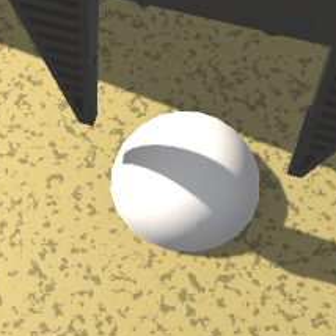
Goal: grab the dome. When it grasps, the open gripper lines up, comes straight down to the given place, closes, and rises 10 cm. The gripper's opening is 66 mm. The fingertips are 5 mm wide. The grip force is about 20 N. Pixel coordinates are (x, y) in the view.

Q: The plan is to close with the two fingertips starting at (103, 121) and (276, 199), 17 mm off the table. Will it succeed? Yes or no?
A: No
